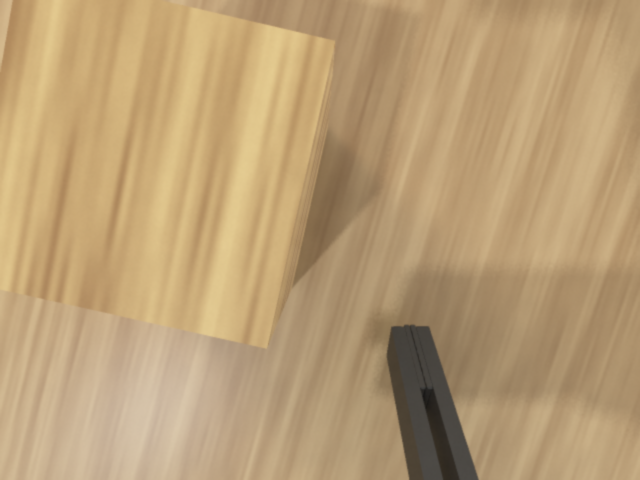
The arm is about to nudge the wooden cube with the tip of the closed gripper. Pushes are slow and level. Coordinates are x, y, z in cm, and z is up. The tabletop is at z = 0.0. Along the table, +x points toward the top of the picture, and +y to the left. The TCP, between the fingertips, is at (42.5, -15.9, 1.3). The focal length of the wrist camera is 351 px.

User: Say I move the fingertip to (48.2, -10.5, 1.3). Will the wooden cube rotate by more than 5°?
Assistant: Yes

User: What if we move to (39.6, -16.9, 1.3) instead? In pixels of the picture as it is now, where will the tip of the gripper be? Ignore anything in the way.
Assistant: (437, 427)
